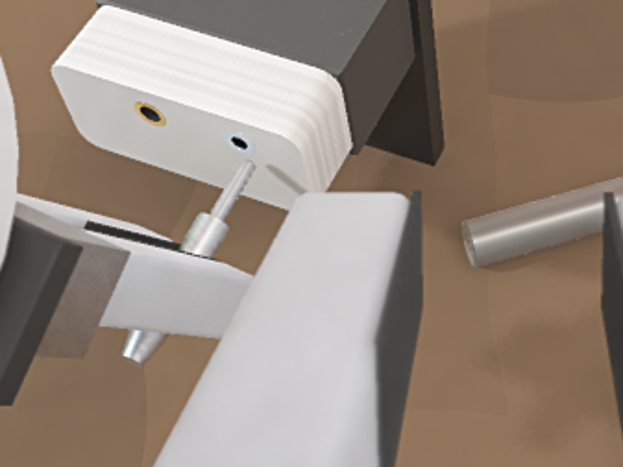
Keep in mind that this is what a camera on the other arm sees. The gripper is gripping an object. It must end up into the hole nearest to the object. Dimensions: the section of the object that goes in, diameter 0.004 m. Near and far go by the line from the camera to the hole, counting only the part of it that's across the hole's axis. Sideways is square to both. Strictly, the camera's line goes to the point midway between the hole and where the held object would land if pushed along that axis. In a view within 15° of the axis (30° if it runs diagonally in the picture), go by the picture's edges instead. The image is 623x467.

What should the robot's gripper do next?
Tilt the object's rear end 2° left and 5° closer to the camera, pivoting on its leading end. Move the object 4.7 mm left and 1.2 mm closer to the camera. Then slide it straight in.
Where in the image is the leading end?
(249, 162)
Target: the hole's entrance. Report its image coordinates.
(239, 143)
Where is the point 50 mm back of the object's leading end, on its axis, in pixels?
(144, 340)
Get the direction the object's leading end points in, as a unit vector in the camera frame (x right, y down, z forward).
[0.37, -0.79, 0.49]
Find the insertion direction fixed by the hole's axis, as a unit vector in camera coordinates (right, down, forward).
[0.36, -0.73, 0.57]
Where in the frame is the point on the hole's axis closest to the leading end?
(234, 150)
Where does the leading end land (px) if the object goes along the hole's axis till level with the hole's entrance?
(254, 154)
